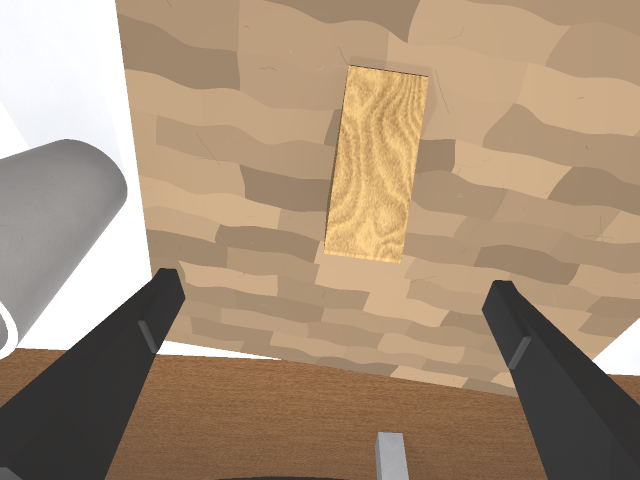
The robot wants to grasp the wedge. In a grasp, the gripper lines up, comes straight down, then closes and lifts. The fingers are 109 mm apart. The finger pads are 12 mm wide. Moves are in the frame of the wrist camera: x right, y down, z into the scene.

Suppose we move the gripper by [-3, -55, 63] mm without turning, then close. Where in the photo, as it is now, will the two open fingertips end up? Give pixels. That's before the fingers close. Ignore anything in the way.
[223, 169] and [423, 174]

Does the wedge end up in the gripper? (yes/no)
yes

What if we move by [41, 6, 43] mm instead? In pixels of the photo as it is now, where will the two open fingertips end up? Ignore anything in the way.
[301, 285] and [528, 293]

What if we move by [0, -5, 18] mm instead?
[199, 265] and [464, 274]
